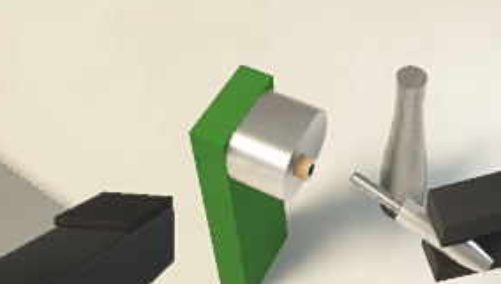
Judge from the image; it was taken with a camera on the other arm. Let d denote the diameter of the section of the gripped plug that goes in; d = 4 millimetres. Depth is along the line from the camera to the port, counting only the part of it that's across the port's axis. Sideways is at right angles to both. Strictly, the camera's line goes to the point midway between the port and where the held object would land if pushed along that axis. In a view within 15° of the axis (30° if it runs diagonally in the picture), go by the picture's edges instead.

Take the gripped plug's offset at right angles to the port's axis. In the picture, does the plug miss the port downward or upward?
It misses upward in the picture.
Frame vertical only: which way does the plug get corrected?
Toward the bottom
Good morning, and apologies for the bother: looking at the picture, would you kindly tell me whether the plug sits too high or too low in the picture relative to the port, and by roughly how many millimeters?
Too high, by 3.3 mm
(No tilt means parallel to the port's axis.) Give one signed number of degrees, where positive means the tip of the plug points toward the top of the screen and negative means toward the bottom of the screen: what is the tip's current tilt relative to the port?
11
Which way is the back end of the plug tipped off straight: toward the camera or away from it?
The back end is tipped away from the camera.
